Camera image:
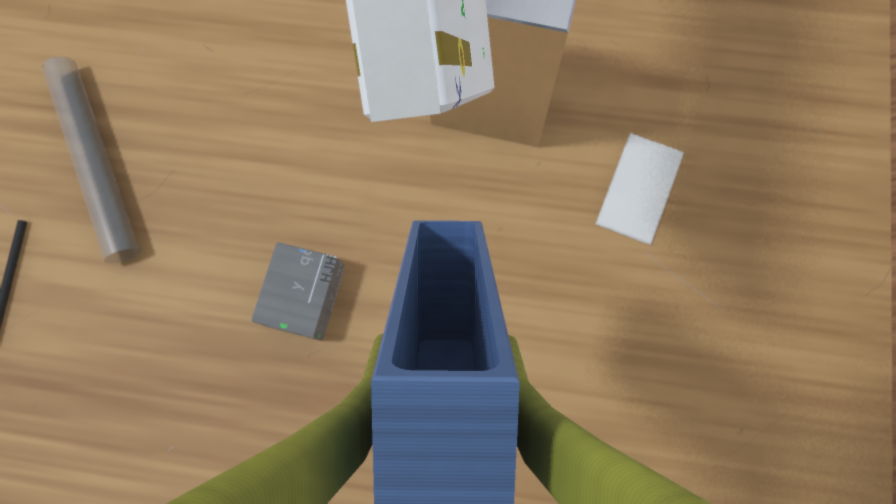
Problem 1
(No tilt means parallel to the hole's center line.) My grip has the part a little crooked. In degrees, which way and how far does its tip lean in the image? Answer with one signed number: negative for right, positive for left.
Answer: -8°
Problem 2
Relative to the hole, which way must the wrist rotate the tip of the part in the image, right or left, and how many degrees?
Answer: Left, 8 degrees
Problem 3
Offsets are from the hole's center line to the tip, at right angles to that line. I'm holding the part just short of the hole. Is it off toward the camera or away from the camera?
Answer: It's off away from the camera.
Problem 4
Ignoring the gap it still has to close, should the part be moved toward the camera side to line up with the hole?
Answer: Yes
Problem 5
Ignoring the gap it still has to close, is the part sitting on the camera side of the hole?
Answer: No
